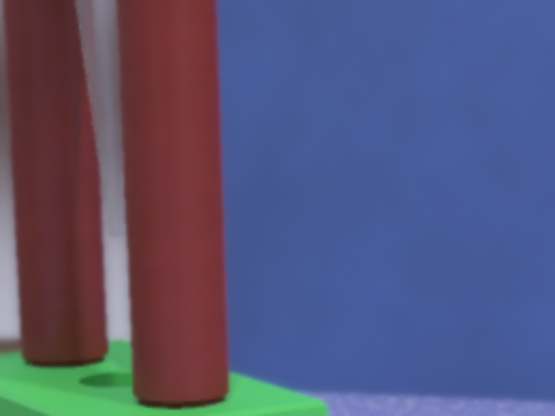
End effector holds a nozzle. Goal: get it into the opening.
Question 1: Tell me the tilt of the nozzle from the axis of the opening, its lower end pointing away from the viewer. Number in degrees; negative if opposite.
0.0
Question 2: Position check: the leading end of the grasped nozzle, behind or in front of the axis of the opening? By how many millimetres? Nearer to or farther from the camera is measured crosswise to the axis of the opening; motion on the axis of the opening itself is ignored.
0.0 mm
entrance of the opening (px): (120, 379)
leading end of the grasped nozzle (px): (116, 235)
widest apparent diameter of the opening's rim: 83 px
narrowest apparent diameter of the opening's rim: 16 px
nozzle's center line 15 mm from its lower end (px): (112, 120)
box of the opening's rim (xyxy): [78, 371, 162, 387]
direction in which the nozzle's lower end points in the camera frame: [0.03, 0.97, 0.22]
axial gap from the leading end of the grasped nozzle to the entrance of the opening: 19.3 mm
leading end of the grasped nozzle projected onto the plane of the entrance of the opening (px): (123, 379)
